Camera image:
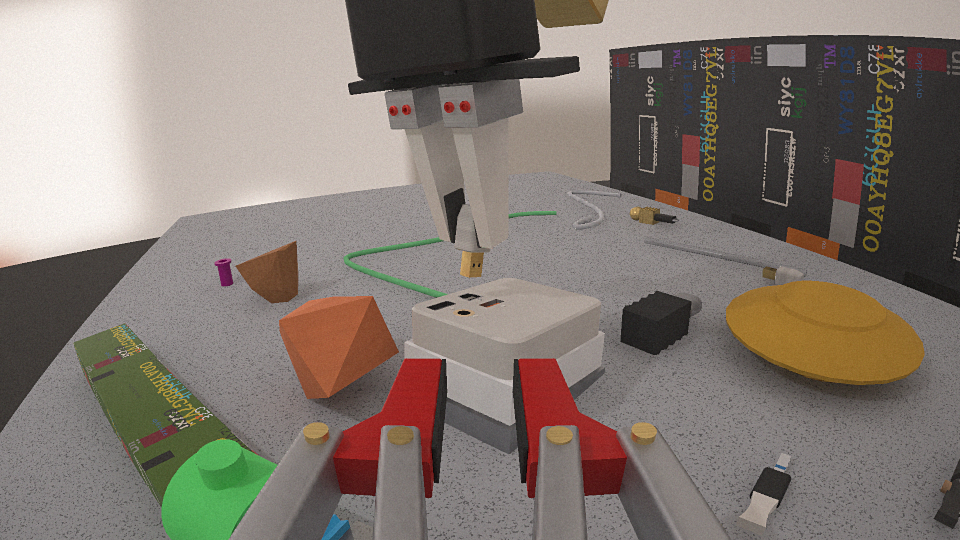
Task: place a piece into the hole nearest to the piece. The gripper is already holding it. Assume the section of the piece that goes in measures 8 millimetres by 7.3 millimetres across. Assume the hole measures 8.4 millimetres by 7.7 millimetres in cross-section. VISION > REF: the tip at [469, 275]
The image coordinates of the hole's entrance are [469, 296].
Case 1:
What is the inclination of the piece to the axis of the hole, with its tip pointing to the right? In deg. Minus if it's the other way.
-5
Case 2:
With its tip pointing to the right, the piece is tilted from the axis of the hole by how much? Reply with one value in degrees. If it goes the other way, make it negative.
-5
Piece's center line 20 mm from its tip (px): [474, 233]
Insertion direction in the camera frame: [-0.03, 0.97, 0.25]
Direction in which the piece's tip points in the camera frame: [-0.11, 0.98, 0.16]
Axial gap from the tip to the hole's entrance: 10.5 mm
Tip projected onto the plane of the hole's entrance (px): [469, 297]
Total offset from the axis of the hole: 1.3 mm
